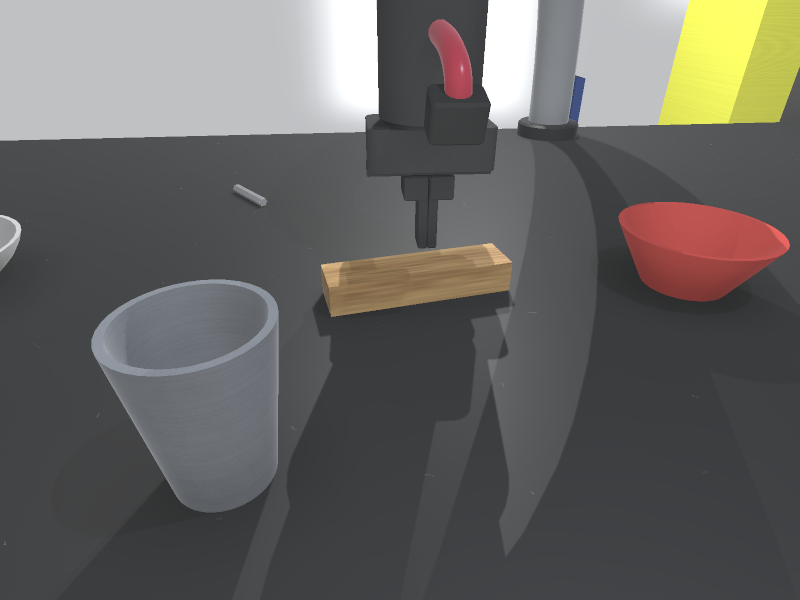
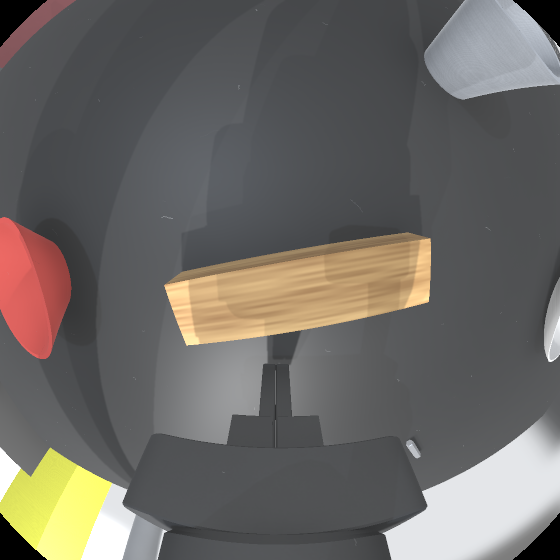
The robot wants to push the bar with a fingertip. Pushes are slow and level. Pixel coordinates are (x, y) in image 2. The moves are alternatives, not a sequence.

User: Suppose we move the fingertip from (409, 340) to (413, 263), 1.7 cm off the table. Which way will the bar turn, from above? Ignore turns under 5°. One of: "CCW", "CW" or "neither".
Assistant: CCW

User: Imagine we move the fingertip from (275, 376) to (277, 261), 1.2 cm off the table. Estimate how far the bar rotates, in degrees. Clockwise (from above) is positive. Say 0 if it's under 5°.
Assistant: 34

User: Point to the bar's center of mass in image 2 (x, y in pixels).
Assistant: (304, 287)

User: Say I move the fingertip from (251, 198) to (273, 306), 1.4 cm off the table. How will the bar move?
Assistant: It slides, and turns counterclockwise by about 30° (seen from above).

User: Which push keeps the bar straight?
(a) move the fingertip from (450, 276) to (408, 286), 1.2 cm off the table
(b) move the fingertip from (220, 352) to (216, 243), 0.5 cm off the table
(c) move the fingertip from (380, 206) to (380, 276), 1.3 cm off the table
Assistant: (a)

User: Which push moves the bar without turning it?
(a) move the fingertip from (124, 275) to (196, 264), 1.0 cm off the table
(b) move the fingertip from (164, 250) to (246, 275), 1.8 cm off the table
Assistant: (a)

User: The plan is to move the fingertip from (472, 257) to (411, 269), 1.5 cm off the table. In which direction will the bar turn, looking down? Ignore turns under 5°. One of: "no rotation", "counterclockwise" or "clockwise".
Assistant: no rotation

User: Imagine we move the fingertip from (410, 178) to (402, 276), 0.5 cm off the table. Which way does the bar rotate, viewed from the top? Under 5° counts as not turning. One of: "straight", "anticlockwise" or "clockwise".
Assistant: clockwise

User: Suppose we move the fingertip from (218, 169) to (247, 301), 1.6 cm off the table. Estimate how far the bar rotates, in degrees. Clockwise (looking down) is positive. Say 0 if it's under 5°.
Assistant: -23

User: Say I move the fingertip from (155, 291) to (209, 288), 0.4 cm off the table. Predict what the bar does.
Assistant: It slides along with almost no turn.
